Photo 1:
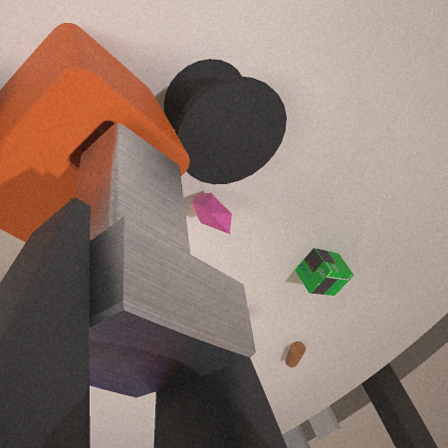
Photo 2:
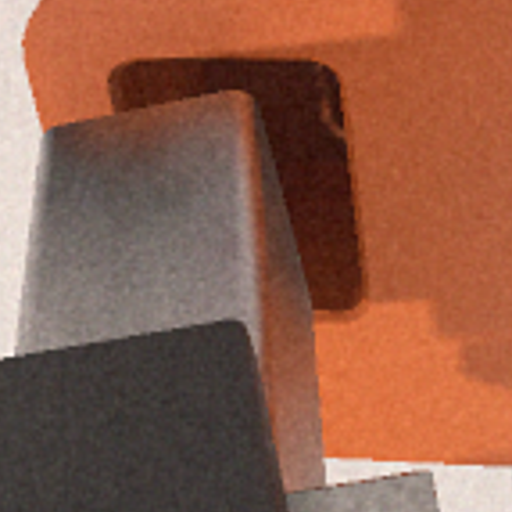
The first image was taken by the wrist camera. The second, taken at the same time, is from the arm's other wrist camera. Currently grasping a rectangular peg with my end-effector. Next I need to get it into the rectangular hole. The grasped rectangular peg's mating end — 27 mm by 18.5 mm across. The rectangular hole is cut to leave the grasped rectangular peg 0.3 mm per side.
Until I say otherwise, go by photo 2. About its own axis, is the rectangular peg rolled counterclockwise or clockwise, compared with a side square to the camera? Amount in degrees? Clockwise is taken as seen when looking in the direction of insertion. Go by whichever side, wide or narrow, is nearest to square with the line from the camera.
counterclockwise, 14°
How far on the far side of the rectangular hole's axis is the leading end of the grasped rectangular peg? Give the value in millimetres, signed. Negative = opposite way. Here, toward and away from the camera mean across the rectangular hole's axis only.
1.7
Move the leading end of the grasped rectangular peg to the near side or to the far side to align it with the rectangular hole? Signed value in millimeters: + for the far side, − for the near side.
-1.7
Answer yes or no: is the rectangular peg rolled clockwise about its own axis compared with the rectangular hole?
no
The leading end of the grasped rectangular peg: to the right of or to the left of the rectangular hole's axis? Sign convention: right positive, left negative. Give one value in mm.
-4.2
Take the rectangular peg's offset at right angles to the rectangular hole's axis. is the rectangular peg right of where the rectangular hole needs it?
no
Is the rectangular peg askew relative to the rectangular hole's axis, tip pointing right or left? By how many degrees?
left, 13°
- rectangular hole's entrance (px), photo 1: (117, 163)
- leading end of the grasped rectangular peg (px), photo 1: (130, 162)
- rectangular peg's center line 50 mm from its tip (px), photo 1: (131, 307)
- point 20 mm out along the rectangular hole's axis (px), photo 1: (130, 202)
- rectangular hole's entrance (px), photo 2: (244, 197)
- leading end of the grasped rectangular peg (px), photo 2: (182, 230)
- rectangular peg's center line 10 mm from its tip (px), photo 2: (181, 312)
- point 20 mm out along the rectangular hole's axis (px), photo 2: (192, 357)
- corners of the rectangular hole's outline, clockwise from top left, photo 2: (112, 66), (335, 65), (364, 317), (166, 310)
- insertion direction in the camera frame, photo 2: [0.23, -0.63, 0.75]
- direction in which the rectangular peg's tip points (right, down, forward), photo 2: [0.00, -0.65, 0.76]
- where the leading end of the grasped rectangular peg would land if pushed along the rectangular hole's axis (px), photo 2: (194, 196)
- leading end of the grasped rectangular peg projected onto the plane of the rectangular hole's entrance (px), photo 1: (127, 154)
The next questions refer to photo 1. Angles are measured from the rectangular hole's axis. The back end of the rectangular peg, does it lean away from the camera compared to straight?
Yes
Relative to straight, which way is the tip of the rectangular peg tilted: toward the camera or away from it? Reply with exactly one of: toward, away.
toward
